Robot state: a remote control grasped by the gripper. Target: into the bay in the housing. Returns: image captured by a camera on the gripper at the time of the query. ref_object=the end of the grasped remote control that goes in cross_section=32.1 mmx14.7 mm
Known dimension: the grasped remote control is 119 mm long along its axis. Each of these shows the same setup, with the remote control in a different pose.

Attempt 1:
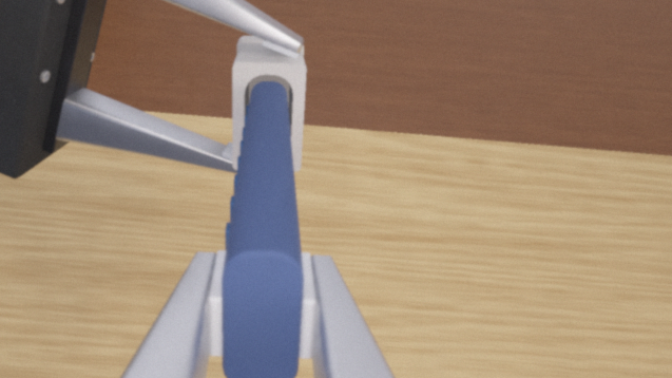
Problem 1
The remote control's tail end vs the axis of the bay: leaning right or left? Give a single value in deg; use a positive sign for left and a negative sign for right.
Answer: 0
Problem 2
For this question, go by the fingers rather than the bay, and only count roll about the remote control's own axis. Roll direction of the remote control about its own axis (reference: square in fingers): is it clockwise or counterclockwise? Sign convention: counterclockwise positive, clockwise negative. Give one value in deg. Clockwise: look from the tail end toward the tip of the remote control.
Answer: 0
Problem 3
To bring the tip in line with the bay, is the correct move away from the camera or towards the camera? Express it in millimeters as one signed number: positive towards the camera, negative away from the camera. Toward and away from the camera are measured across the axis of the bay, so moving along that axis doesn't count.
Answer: 0

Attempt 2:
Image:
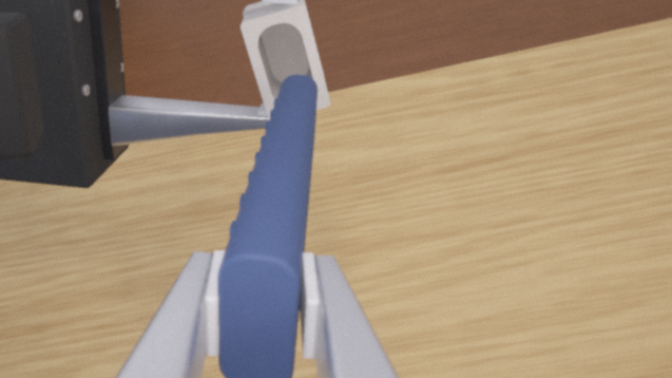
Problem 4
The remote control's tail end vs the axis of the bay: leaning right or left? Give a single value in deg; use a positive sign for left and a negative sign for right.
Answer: 6
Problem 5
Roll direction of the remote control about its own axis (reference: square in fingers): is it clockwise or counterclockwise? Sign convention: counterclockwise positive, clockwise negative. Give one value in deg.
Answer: 0
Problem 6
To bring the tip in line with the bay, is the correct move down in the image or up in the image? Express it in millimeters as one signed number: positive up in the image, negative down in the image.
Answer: 14

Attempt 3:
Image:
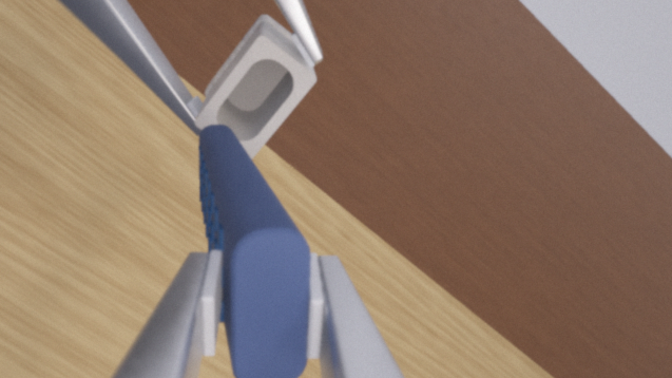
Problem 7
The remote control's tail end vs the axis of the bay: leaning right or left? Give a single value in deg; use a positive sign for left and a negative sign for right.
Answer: -9
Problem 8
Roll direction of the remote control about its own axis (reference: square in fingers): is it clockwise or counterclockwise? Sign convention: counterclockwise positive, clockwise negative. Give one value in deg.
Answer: 1
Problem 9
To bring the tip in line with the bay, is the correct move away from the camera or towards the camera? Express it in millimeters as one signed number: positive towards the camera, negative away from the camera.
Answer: 28

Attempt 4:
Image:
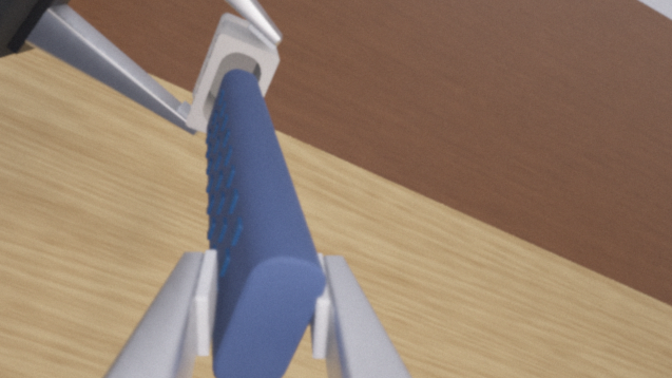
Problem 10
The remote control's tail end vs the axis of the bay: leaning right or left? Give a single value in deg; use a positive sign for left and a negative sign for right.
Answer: -5
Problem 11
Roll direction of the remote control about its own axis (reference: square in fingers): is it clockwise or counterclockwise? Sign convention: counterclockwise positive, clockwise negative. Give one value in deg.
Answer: -18
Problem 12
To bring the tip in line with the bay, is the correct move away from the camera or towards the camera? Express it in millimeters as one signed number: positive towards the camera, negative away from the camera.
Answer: -2

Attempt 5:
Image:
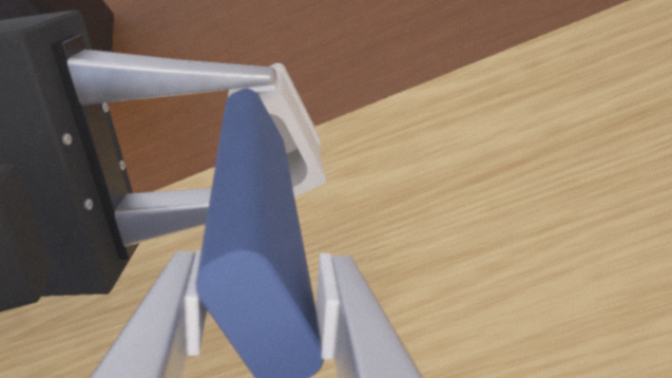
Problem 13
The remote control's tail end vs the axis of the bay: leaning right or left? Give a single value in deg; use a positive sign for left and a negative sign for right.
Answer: -3
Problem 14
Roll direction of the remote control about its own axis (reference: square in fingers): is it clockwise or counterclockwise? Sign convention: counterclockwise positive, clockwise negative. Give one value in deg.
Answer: 29
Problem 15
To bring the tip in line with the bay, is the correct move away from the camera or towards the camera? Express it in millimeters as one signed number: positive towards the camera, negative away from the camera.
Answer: -15

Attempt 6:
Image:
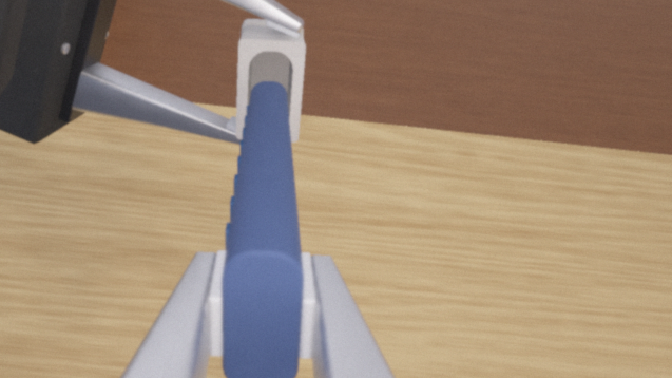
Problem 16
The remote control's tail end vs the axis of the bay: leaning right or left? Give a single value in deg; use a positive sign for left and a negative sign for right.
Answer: 0
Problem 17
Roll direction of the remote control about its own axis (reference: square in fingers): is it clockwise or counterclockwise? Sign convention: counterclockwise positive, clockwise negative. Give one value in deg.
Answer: 0
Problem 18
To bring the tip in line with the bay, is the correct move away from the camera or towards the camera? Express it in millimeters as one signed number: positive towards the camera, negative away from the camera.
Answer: 5

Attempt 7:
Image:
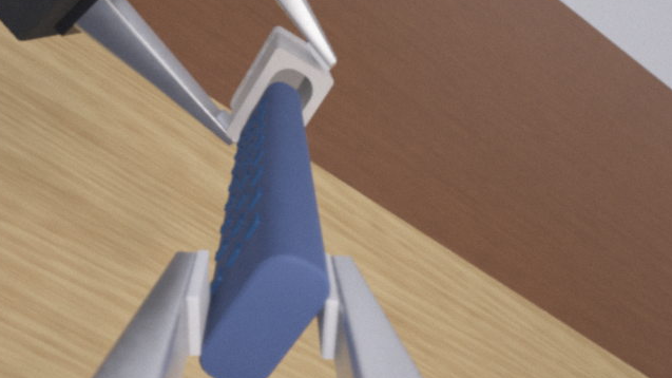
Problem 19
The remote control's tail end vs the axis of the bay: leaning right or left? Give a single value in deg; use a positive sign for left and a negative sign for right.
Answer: 0
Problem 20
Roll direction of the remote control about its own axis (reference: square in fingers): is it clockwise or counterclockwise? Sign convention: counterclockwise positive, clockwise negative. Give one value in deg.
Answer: -29
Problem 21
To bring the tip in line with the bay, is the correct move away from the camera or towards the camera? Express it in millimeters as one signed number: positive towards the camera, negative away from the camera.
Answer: -1

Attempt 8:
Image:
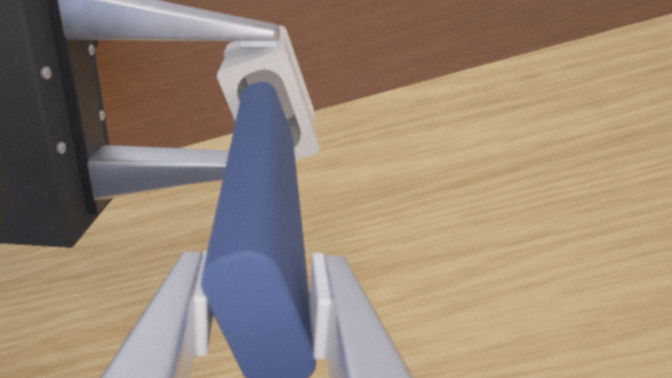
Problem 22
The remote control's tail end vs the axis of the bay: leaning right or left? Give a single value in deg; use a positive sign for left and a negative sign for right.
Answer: 0
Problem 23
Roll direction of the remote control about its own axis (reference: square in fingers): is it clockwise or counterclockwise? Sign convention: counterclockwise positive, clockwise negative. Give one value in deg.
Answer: 21
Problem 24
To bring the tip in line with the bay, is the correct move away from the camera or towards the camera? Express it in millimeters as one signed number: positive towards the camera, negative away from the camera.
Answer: 2
